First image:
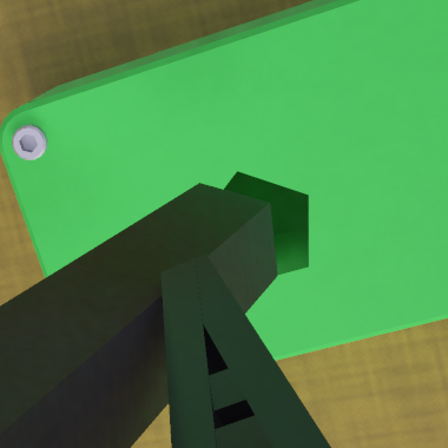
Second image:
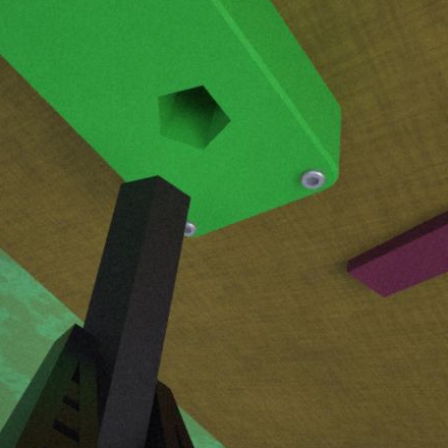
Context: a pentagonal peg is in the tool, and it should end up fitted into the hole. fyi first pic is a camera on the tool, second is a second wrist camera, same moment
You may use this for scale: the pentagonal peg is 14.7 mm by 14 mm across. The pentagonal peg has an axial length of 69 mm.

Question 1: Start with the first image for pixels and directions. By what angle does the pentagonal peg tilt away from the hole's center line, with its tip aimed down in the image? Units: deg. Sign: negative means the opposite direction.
1.3
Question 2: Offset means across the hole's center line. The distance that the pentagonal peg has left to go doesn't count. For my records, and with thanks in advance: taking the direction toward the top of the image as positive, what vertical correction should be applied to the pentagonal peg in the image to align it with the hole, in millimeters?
-4.4 mm
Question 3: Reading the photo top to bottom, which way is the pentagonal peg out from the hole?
Toward the top
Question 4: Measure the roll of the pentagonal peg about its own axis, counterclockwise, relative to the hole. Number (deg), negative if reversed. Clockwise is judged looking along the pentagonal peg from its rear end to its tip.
6.1
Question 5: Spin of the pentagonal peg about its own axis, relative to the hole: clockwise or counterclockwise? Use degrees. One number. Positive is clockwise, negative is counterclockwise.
-6.1
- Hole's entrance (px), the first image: (257, 229)
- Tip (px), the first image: (224, 240)
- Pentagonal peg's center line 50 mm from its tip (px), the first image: (50, 388)
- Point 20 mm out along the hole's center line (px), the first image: (250, 271)
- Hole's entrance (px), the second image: (190, 118)
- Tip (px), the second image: (154, 196)
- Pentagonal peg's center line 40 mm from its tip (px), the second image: (113, 382)
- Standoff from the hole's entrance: 22.0 mm
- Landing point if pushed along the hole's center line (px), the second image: (177, 133)
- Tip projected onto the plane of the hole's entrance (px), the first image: (235, 198)
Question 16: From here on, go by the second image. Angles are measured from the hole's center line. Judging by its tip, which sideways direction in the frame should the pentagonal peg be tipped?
Right
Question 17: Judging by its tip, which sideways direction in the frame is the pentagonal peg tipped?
Left
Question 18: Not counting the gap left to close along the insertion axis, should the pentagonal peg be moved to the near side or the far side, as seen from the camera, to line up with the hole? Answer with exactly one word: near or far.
near
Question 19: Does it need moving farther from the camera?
No.
